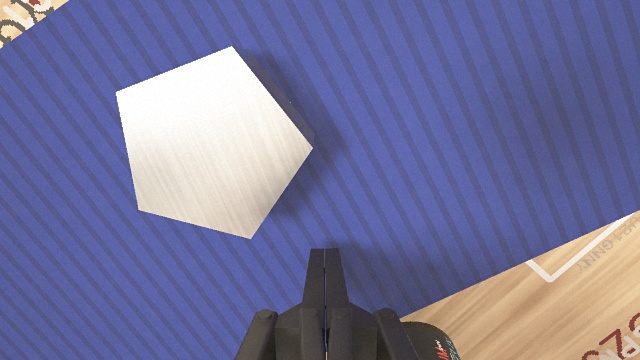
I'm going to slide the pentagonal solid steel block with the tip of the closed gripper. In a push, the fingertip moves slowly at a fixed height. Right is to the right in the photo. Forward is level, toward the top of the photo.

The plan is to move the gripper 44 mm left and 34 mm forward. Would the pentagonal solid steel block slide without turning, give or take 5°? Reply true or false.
false
